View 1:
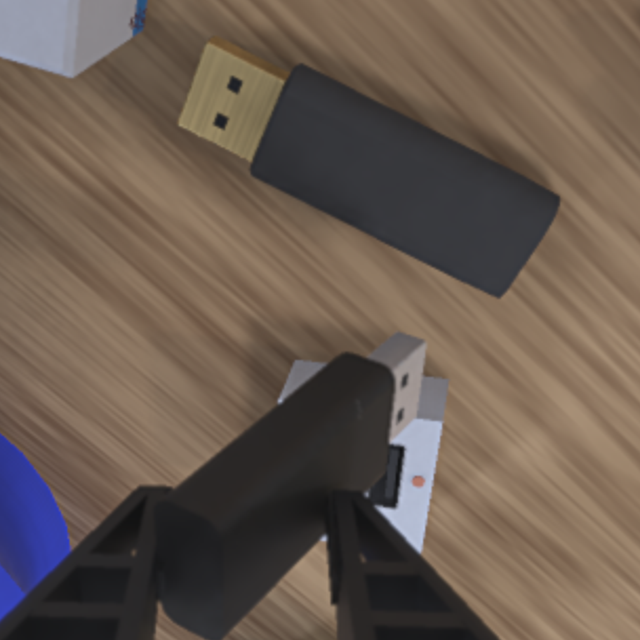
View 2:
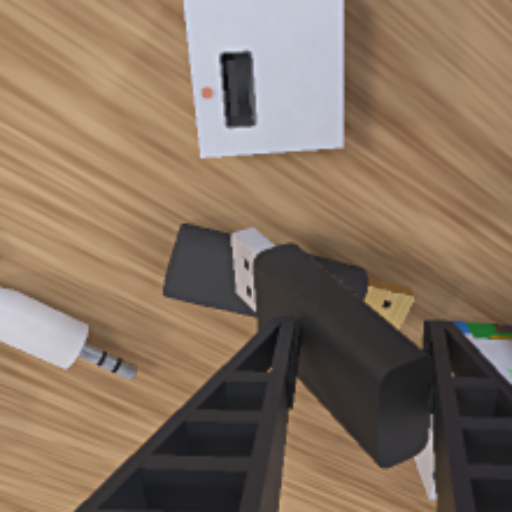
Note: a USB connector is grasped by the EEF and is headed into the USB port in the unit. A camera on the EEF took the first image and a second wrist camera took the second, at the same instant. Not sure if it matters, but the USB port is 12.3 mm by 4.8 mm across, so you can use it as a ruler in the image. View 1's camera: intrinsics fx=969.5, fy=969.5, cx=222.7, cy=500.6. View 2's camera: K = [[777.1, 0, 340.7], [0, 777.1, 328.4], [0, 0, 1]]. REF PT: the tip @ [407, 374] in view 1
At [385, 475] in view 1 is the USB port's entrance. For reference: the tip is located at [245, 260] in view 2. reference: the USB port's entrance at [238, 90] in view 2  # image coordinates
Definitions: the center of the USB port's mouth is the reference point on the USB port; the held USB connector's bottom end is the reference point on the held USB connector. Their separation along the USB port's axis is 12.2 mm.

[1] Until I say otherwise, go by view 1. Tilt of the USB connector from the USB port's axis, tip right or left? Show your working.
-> Tip at [407, 374]
30 mm back along its center line: [284, 486]
If it were straight, that would be at [377, 507]
The difference has a component of 96.4 px left
At about 8.93 px/mm, that's 96.4 / 8.93 = 10.8 mm
Its rear end leans asin(10.8 / 30) = 21° that way, so its tip points right
Answer: right
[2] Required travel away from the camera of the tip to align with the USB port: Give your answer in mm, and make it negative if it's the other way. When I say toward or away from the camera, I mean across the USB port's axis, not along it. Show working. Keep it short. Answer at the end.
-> View 1: tip at [407, 374], USB port at [385, 475]
View 2: tip at [245, 260], USB port at [238, 90]
Let g be the gap along the axis, d the offset away from view 1's camera, and s the offset to the right in view 1
s ≈ -0.1 mm
In view 1 it looks -13.9 mm out along the axis: 0.58 g + 0.81 d = -13.9
In view 2 it looks 27.8 mm out along the axis: 0.33 g - 0.92 d - 0.21 s = 27.8
Solving: g = 12.1 mm, d = -25.8 mm
Answer: 25.8
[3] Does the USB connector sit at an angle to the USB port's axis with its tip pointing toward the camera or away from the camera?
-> toward
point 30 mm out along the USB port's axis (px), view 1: [358, 601]
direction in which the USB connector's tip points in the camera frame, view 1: [0.59, -0.51, 0.63]
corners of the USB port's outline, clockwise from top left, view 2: [220, 53], [250, 52], [255, 125], [227, 126]
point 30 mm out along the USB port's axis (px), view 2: [255, 163]
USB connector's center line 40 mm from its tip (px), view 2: [371, 382]
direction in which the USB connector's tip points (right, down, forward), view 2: [-0.53, -0.48, 0.70]
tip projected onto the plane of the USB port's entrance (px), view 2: [239, 227]
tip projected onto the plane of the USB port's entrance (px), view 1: [416, 333]
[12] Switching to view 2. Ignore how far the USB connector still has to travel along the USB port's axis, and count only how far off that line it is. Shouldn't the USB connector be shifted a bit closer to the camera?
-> Yes
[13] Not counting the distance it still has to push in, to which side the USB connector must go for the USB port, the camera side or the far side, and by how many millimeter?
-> To the camera side, 25.4 mm.
